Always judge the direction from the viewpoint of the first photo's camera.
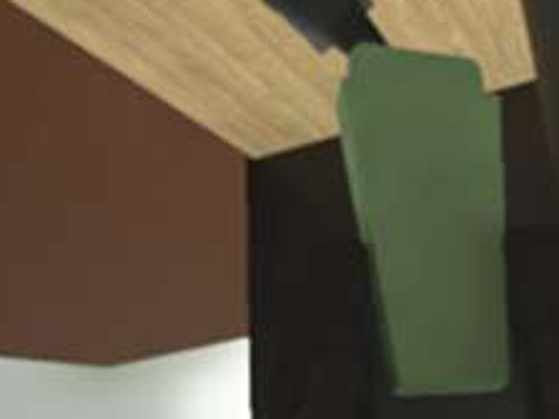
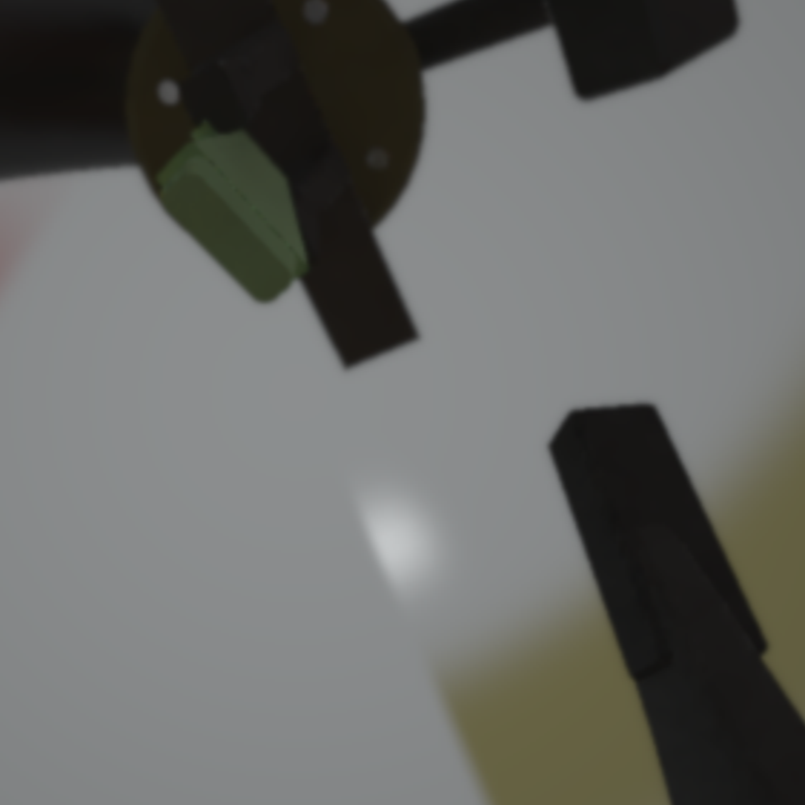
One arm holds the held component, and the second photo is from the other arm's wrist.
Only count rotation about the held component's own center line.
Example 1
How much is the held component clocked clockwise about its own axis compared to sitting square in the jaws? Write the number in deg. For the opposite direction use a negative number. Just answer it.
16
